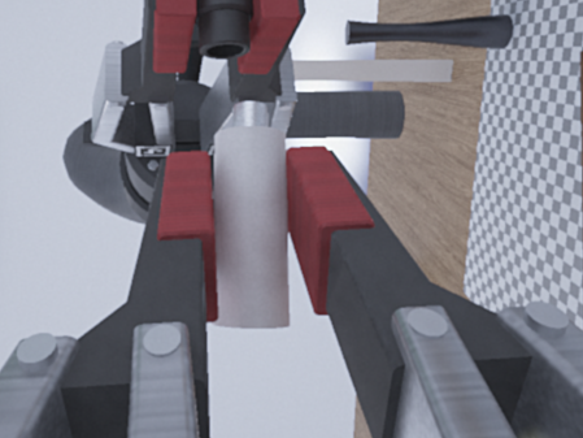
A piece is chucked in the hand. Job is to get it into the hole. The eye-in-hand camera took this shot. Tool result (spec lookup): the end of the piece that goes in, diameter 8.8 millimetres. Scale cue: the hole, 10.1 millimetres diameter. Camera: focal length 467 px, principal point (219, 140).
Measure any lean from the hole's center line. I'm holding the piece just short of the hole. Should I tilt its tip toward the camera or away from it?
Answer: Toward the camera.
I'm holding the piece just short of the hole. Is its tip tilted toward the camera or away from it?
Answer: Away from the camera.
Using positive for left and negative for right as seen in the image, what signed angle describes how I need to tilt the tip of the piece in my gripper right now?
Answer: 4°
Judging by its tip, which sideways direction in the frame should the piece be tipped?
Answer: Left
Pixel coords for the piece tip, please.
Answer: (250, 107)
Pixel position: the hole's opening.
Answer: (225, 51)
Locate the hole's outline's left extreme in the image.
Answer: (206, 52)
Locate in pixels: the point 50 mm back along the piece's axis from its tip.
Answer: (250, 318)
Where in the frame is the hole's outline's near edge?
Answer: (224, 44)
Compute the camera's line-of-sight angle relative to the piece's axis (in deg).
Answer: 70°
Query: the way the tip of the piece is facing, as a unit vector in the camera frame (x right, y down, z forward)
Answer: [0.02, -0.96, 0.27]
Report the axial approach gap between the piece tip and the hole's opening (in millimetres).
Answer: 16.3 mm
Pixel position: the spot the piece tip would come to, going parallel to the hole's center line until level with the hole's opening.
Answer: (245, 45)
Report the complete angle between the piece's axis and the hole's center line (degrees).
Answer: 8°
